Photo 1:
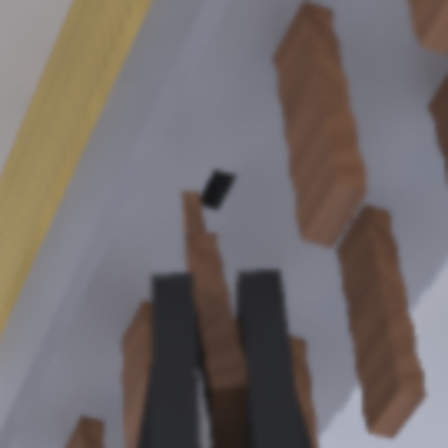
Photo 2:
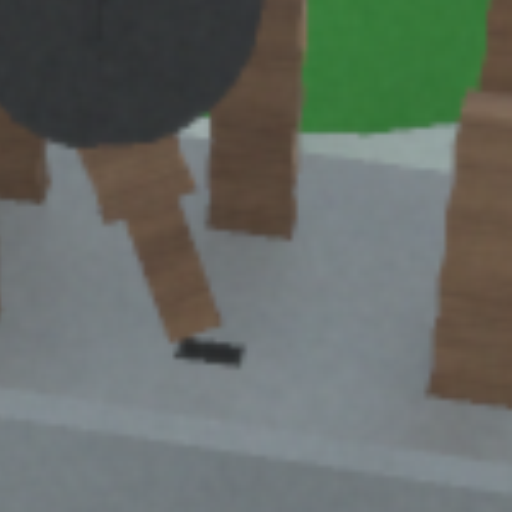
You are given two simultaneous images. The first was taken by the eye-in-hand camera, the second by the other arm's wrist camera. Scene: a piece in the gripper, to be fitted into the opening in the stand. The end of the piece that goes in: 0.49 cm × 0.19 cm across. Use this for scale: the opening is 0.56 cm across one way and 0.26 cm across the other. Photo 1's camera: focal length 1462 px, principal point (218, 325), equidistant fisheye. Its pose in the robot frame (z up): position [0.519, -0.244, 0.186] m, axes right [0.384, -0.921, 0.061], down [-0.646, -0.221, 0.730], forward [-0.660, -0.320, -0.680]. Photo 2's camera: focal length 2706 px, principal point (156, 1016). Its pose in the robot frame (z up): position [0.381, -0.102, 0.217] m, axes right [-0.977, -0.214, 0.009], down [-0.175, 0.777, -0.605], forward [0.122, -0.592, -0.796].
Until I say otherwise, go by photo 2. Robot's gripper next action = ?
Swing the piece's tail end 17 degrees right, pivoting on its tip. Turn it 23 degrees clockwise, as seen from its tail end. Move the piece 1 mm right and 4 mm away from the camera. Then slide it straight in.
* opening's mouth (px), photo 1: (216, 190)
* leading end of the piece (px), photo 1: (190, 209)
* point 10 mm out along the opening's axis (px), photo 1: (221, 249)
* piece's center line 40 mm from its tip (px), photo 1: (227, 401)
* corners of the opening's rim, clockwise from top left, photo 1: (215, 170), (235, 176), (217, 209), (196, 204)
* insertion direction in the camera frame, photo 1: [-0.06, -0.73, 0.68]
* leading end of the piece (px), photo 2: (194, 328)
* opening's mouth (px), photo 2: (210, 352)
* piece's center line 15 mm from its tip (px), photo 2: (145, 191)
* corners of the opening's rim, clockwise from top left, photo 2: (182, 338), (243, 347), (237, 365), (176, 356)
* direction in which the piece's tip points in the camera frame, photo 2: [0.29, 0.57, 0.77]
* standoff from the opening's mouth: 5 mm
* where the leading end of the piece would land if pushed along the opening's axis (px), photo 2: (193, 377)
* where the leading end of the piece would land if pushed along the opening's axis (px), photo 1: (188, 177)
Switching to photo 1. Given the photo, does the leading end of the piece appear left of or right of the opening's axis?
left
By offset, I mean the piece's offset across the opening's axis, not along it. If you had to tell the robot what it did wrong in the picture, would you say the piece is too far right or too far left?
I'd say it's too far left.
